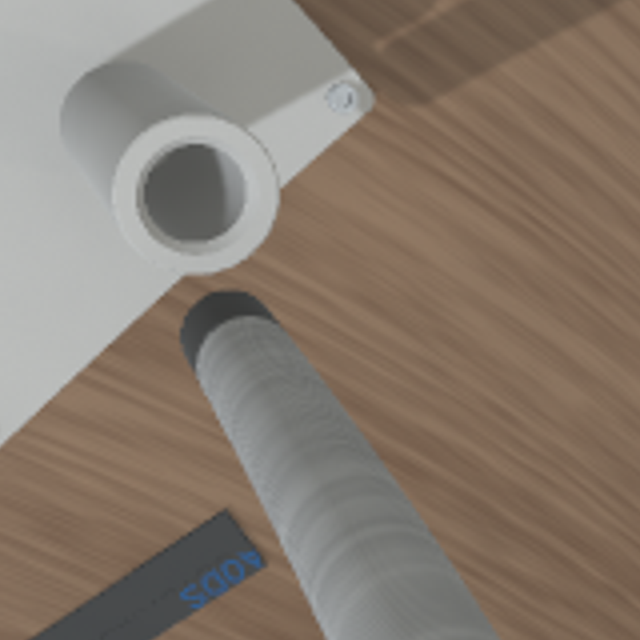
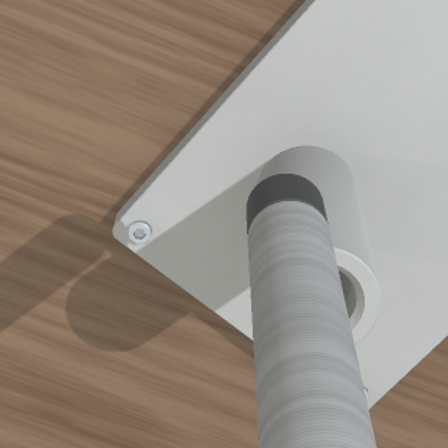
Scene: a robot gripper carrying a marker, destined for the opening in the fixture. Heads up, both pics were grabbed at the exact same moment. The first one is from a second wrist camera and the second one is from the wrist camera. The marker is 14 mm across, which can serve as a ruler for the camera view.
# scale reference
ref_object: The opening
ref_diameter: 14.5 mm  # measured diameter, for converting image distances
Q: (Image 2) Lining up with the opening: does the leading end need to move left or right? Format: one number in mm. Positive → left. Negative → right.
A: -4.6
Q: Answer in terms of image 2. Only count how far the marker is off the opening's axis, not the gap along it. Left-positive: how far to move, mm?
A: -4.6 mm
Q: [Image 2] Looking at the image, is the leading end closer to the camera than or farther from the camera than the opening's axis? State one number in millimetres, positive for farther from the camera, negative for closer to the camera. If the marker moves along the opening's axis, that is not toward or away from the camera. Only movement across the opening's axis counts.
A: -20.4
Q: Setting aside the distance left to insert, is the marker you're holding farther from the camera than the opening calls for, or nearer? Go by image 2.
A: Nearer
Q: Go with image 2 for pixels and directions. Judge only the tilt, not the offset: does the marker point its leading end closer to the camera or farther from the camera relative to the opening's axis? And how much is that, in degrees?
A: closer, 1°
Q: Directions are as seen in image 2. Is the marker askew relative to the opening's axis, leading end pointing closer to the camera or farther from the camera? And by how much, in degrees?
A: closer, 1°
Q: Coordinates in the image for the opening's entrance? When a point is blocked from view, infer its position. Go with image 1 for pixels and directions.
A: [198, 196]
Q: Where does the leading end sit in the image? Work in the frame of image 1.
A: [226, 332]
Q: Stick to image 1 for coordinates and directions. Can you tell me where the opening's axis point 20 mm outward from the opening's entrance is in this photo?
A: [237, 237]
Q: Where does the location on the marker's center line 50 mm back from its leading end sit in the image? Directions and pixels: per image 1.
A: [327, 494]
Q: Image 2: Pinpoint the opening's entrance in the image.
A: [318, 303]
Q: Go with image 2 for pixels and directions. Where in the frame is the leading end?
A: [284, 207]
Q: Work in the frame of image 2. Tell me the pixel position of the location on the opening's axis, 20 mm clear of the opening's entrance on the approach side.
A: [325, 361]
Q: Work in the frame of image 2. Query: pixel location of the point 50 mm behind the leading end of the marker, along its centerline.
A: [305, 360]
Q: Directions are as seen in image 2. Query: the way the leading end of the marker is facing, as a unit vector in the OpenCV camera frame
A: [-0.03, -0.39, 0.92]
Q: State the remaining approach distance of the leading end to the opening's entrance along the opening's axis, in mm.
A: 0.4 mm
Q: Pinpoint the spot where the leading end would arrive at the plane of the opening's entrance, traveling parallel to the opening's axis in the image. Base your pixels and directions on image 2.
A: [284, 206]
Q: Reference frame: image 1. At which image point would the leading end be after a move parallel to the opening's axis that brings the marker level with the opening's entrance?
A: [226, 331]
